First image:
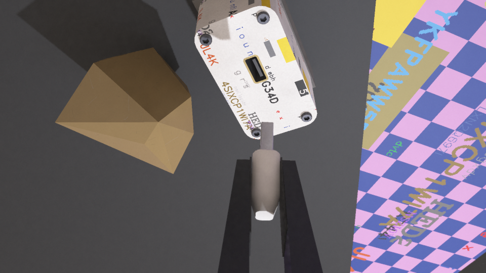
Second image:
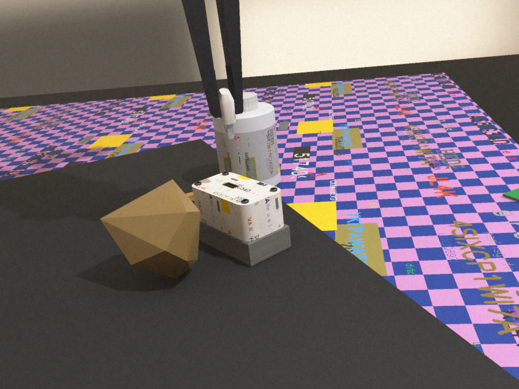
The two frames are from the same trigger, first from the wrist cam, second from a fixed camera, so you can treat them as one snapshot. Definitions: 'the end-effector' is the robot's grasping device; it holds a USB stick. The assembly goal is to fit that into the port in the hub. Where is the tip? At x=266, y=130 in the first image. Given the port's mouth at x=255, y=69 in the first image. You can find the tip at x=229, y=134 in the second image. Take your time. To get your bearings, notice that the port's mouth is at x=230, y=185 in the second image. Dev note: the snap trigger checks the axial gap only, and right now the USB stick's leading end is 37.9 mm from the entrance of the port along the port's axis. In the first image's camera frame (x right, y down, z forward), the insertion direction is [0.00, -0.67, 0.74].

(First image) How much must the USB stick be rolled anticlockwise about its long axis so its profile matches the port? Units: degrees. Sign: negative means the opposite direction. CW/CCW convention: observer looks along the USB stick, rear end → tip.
24
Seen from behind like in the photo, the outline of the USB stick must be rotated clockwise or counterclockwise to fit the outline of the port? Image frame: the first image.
counterclockwise
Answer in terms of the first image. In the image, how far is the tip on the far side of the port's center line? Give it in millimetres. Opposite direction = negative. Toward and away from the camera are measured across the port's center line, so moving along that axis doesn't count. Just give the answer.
2.0
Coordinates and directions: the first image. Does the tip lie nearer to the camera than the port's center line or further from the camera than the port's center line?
Further
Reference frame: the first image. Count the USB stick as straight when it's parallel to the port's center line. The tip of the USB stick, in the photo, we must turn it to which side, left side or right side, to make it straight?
left
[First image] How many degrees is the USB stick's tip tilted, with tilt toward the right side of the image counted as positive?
4°
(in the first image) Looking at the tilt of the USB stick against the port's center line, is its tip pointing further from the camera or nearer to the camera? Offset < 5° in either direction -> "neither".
Nearer
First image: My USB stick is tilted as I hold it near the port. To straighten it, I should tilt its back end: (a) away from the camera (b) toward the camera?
b
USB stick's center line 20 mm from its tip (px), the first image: x=265, y=177
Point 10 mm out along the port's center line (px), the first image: x=256, y=83
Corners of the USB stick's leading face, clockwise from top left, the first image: x=261, y=121, x=273, y=121, x=271, y=138, x=260, y=137
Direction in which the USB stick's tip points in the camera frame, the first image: [0.05, -0.85, 0.52]
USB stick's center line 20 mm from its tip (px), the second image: x=226, y=109
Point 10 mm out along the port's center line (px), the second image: x=228, y=172
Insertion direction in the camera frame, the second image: [0.10, 0.92, 0.37]
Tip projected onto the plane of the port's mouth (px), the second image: x=235, y=185
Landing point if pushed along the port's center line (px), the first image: x=263, y=72
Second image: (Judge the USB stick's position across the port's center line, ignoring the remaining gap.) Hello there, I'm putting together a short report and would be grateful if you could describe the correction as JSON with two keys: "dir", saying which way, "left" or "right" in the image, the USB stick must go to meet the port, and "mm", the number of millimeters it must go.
{"dir": "left", "mm": 3.7}
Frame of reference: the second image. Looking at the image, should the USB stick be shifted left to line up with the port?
Yes
